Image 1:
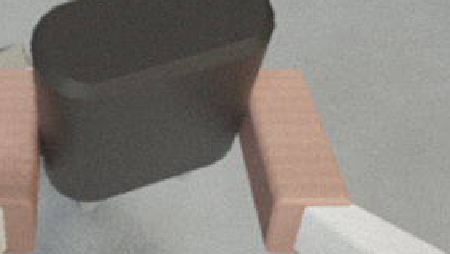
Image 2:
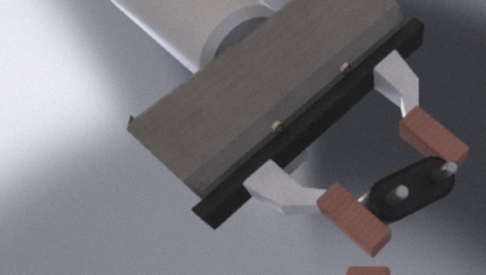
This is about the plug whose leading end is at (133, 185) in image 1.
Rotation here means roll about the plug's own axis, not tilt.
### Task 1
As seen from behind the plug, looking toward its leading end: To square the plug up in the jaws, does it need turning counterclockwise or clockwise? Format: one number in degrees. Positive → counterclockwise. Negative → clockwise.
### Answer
-18
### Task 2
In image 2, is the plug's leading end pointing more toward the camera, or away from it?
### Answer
Toward
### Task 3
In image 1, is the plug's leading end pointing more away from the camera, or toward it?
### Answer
Away
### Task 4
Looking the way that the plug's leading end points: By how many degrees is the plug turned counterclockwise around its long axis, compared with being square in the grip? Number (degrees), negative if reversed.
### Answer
18
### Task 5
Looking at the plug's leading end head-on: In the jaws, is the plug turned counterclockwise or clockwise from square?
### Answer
Clockwise
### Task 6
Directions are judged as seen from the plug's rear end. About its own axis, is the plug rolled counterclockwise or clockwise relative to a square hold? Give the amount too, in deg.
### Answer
Counterclockwise, 18°
